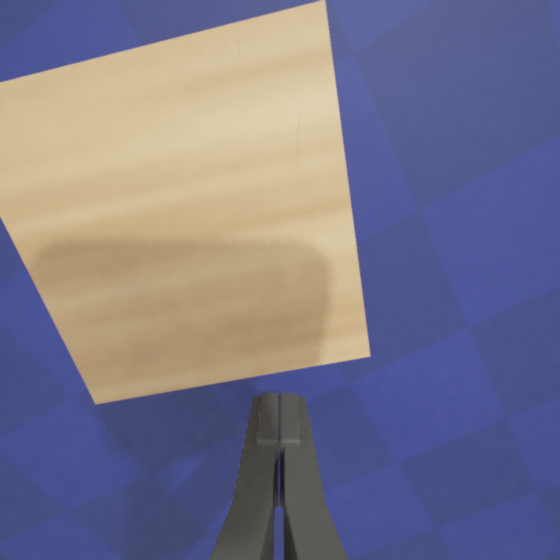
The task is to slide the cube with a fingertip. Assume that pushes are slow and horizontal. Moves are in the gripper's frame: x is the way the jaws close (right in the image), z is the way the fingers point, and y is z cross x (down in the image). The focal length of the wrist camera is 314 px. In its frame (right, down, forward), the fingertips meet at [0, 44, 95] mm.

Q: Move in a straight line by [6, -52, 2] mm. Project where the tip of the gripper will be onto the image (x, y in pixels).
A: [302, 259]

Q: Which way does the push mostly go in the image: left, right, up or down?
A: up

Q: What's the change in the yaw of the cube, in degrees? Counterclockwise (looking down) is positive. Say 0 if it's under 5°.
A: 24
